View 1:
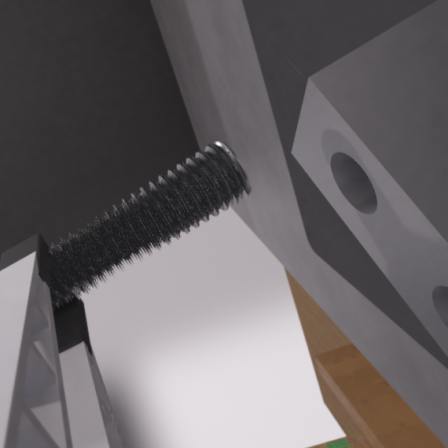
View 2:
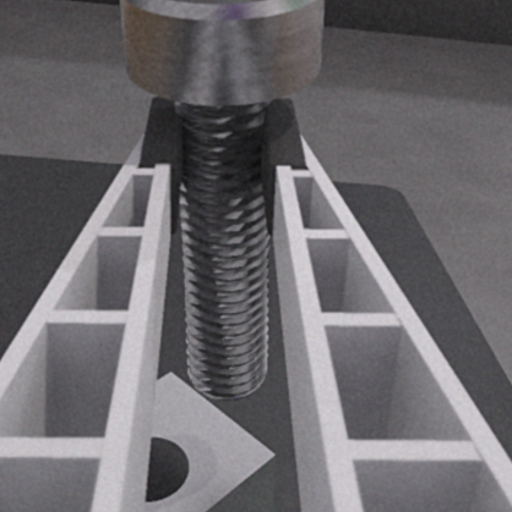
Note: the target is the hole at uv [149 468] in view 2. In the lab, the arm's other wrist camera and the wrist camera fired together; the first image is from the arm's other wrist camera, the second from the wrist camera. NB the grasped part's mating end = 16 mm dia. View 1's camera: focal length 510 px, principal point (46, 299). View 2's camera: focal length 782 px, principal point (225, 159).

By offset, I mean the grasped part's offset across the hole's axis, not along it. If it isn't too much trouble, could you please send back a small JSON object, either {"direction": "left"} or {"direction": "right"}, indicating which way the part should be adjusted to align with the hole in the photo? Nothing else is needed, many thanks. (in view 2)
{"direction": "left"}

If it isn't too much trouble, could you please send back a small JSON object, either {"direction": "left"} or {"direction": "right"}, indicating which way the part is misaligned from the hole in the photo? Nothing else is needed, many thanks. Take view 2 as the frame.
{"direction": "right"}

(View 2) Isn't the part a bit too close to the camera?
No

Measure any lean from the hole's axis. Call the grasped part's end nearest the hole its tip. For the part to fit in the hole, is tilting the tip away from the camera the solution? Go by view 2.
No
